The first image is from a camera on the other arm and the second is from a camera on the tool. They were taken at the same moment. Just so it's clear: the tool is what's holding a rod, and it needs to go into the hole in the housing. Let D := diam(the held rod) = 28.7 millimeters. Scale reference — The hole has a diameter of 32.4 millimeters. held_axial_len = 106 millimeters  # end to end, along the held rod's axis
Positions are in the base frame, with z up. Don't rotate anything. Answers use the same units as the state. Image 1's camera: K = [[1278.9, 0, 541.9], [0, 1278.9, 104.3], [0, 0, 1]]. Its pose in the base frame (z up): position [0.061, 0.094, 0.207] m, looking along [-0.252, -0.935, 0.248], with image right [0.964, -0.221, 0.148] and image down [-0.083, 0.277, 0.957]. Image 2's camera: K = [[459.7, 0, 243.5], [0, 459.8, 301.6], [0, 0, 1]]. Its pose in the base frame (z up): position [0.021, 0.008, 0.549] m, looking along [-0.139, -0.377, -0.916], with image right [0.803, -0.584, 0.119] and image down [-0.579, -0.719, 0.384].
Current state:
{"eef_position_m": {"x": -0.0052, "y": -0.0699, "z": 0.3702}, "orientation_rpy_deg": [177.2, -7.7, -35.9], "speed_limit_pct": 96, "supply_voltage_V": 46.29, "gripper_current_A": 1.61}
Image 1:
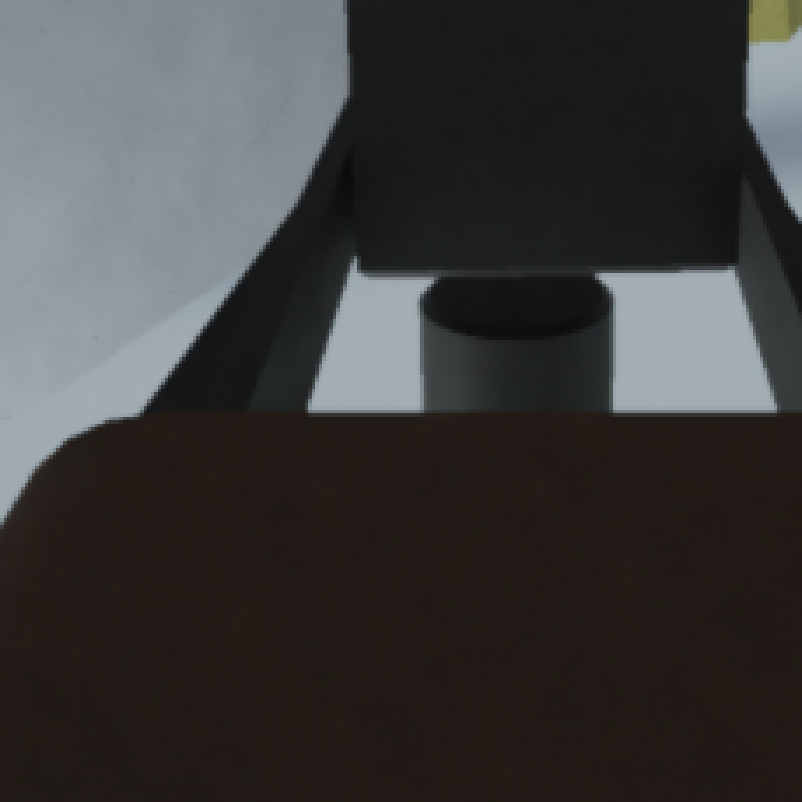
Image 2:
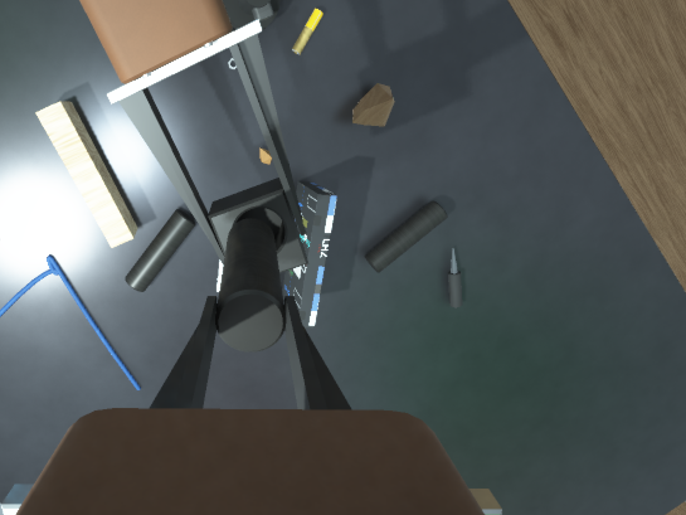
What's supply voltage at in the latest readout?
46.29 V
